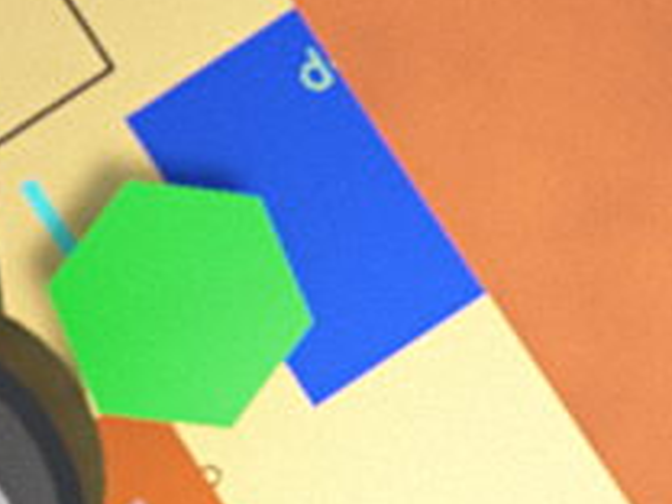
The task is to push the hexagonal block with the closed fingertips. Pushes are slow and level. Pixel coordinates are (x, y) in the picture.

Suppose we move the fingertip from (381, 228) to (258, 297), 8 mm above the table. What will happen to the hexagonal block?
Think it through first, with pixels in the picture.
In the picture, it goes mostly left.
The center of mass is at (178, 302).
The push's line passes below the center of mass.
Pushing left, below the center of mass, turns it clockwise.
Answer: It slides, and turns clockwise by about 15° (seen from above).
